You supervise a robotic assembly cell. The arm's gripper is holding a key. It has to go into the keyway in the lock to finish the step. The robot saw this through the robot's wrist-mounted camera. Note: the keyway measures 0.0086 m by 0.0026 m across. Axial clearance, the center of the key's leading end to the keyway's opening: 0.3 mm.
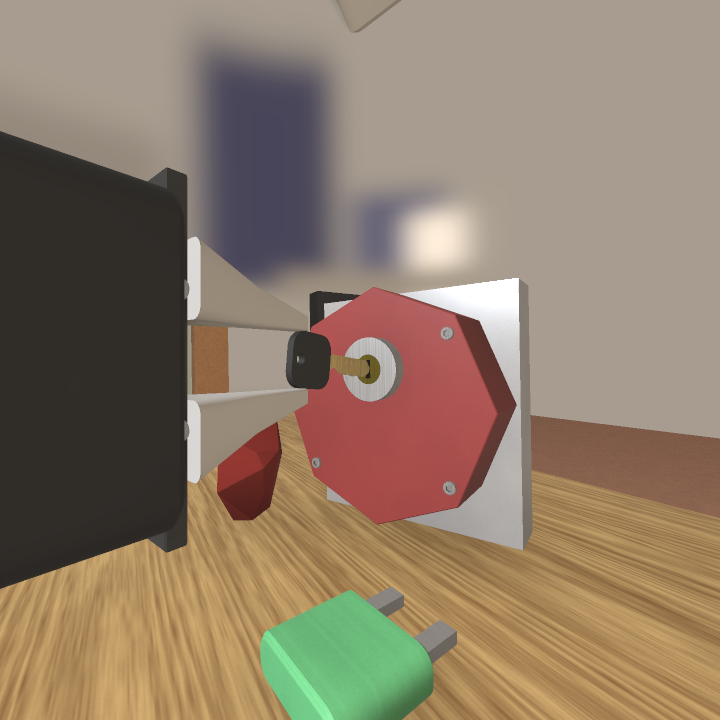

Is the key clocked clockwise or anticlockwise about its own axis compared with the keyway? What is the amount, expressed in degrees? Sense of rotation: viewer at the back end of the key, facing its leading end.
1° clockwise
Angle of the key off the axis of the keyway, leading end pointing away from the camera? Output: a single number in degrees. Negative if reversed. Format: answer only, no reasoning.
1
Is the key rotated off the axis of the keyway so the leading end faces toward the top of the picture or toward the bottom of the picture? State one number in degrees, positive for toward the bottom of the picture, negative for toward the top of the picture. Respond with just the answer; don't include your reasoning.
6
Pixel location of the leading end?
x=367, y=369
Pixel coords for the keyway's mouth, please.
x=367, y=369
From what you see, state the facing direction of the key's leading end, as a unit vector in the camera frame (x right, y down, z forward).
[0.56, 0.10, 0.82]
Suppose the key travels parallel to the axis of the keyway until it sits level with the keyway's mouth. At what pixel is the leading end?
x=367, y=369
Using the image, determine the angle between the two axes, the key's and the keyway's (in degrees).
6
